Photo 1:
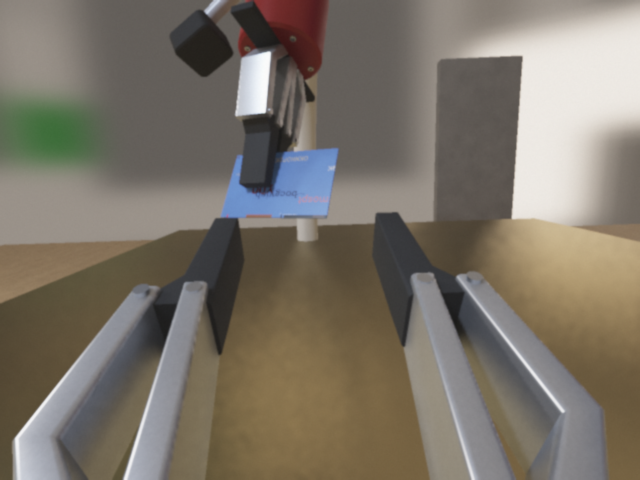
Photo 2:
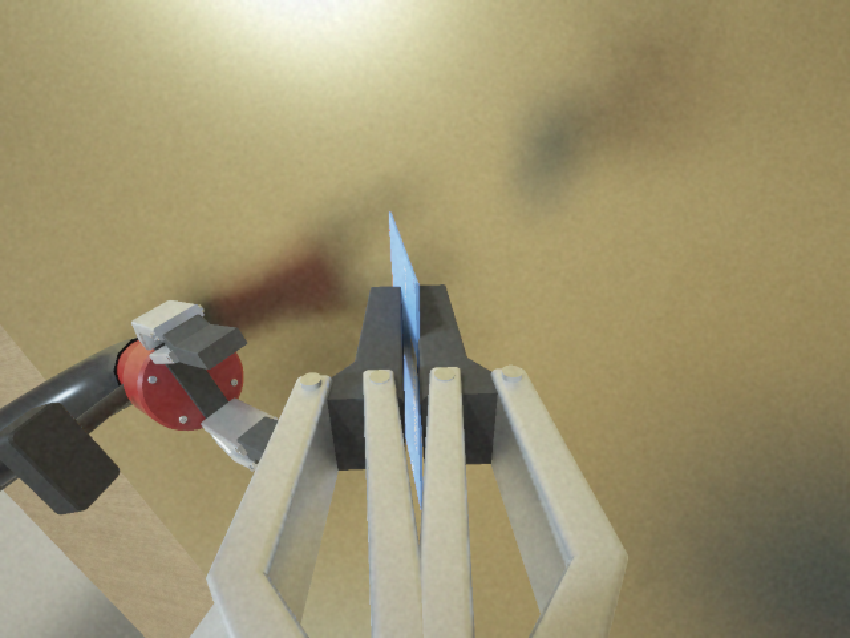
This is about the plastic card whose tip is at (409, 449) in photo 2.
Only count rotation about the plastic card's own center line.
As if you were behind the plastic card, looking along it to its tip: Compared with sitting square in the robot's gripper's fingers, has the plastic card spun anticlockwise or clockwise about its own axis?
anticlockwise
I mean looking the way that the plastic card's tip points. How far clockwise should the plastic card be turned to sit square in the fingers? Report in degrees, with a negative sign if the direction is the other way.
+7.7
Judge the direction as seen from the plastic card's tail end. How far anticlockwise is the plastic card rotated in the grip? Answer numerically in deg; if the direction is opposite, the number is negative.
+7.7
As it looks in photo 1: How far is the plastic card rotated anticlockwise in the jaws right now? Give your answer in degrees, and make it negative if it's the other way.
-7.7
